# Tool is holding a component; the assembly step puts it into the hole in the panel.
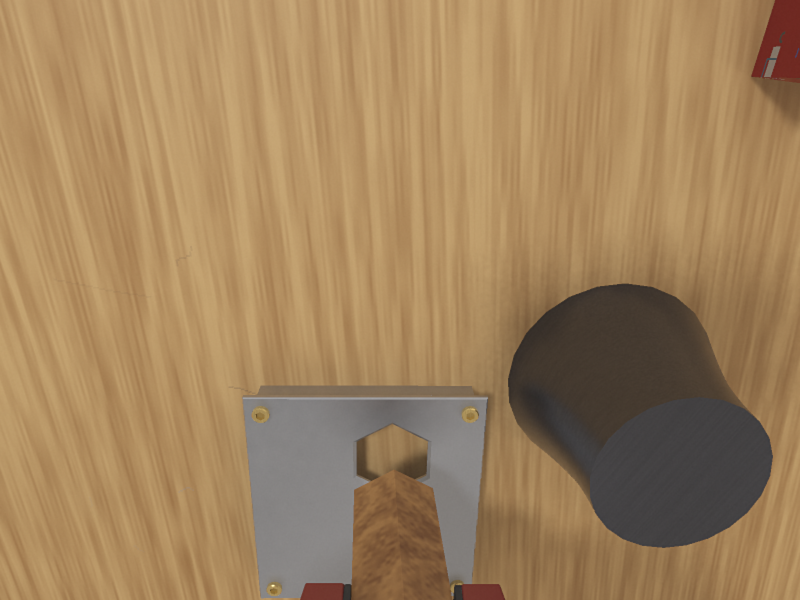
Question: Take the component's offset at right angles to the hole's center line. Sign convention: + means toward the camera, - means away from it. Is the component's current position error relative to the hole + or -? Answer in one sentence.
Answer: The error is +.

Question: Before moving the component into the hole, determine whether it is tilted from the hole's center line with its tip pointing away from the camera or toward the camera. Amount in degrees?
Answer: away, 2°

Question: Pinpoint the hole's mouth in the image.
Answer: [392, 460]

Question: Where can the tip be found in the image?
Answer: [393, 505]

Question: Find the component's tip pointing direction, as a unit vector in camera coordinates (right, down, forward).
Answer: [-0.06, -0.33, 0.94]

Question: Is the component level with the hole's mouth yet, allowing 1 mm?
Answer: no

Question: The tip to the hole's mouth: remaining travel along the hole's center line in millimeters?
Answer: 22.3 mm

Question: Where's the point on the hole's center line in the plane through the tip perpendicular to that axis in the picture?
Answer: [393, 508]

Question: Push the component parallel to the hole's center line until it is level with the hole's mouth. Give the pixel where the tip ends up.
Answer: [391, 458]

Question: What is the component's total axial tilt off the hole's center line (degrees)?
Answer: 3°
